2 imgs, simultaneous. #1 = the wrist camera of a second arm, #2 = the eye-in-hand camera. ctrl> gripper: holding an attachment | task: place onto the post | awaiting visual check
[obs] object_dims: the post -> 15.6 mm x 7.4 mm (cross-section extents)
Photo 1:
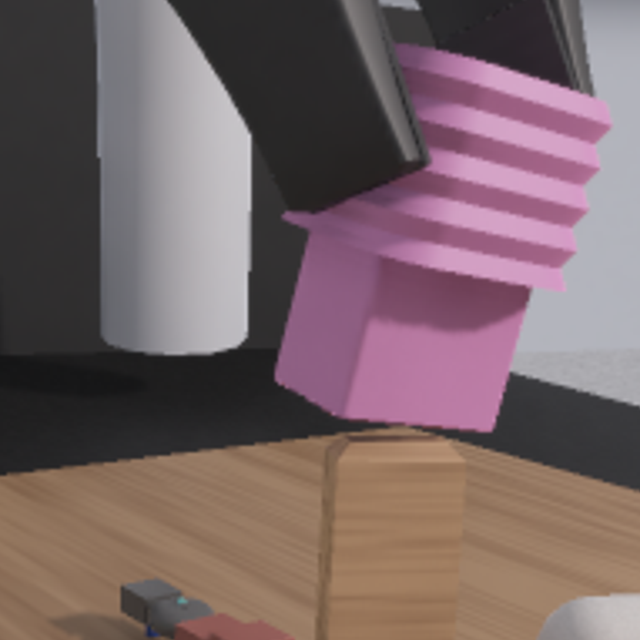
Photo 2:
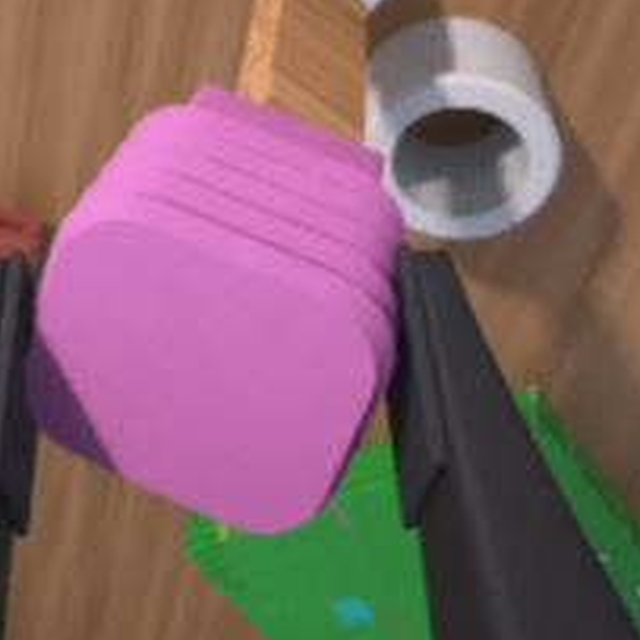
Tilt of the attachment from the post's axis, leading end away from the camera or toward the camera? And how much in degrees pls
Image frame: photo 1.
Away, 1°

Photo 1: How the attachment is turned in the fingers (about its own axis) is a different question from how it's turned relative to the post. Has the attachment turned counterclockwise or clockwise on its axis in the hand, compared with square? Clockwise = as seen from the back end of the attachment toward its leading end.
Clockwise

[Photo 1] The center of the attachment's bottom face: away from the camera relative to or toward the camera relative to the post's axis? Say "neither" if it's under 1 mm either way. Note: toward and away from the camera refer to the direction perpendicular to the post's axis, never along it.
Away

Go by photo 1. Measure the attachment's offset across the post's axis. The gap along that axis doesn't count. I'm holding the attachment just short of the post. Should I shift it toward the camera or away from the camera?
I should shift it toward the camera.

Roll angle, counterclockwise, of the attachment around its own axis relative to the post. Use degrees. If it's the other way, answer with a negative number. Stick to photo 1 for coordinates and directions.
+22

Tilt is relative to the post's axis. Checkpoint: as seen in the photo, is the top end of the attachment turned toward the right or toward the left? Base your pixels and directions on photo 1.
right
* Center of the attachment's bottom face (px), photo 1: [383, 406]
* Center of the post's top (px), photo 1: [395, 439]
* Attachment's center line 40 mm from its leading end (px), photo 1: [468, 84]
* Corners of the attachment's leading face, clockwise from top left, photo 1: [269, 378], [420, 394], [496, 433], [338, 419]
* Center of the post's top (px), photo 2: [299, 129]
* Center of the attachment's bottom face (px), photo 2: [273, 170]
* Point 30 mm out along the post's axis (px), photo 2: [282, 298]
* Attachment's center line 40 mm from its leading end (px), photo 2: [194, 368]
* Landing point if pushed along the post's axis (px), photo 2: [275, 156]
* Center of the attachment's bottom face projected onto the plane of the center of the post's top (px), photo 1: [382, 430]
